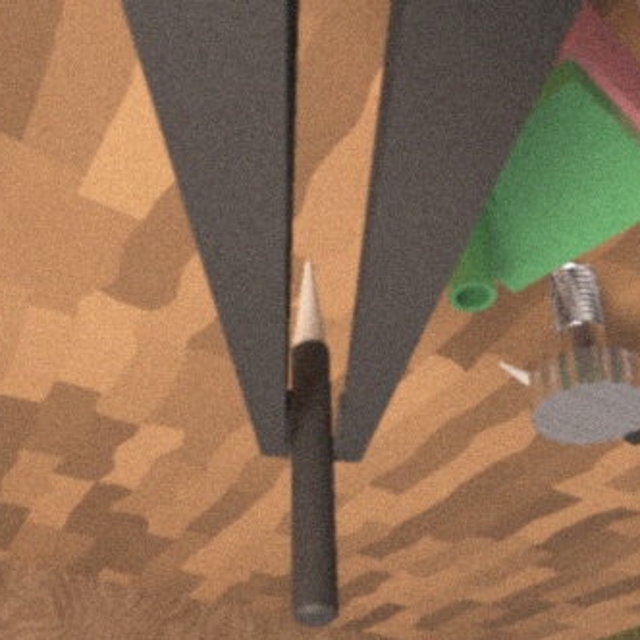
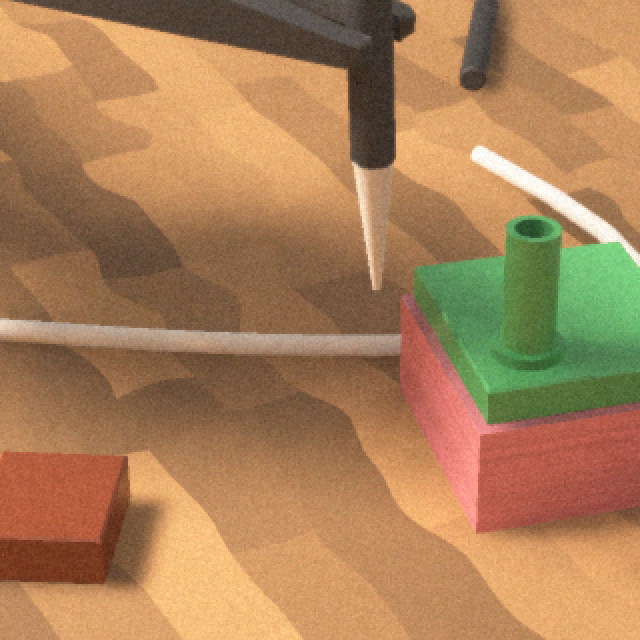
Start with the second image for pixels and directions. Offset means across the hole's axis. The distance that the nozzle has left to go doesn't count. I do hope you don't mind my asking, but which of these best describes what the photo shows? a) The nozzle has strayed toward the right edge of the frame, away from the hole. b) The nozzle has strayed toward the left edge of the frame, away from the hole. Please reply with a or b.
b

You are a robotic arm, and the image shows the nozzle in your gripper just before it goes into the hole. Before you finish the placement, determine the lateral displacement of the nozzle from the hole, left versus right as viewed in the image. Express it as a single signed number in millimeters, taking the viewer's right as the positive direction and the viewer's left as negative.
-31 mm

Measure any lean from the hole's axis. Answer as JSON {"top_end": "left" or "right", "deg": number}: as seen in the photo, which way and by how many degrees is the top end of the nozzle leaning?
{"top_end": "left", "deg": 2}

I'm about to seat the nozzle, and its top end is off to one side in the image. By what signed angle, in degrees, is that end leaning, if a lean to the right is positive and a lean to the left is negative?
-2°

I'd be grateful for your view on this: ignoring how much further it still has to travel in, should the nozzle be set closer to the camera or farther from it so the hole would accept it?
farther

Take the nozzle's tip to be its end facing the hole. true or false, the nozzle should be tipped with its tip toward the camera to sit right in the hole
false
